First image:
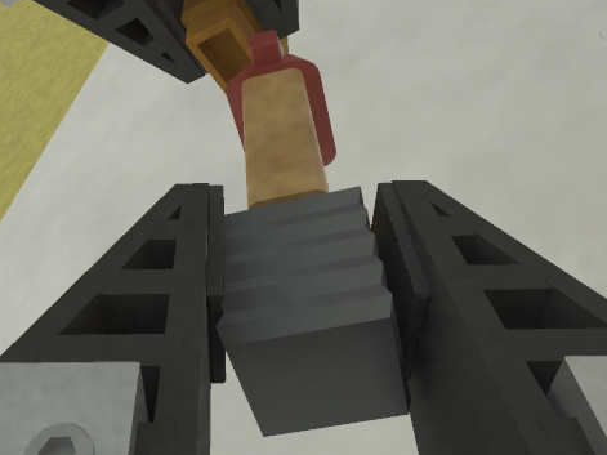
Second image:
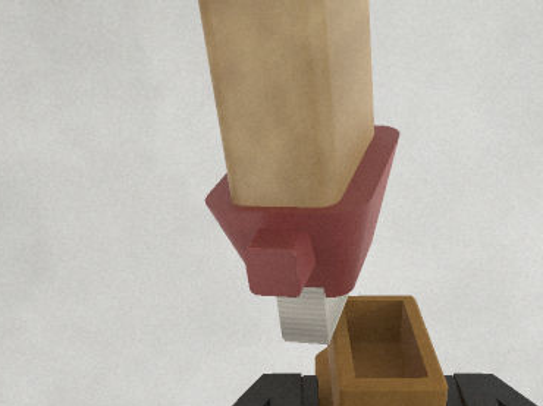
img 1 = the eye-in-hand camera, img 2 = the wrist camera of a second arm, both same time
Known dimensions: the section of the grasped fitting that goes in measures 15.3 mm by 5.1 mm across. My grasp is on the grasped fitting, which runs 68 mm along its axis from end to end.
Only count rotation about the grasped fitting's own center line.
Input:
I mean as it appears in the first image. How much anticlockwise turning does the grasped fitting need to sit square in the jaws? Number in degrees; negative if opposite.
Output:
-15
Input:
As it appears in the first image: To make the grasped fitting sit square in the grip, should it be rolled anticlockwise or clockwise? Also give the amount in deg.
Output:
clockwise, 15 degrees
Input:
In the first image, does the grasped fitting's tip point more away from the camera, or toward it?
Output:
away
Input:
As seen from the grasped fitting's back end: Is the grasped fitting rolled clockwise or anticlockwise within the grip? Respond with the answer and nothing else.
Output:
anticlockwise
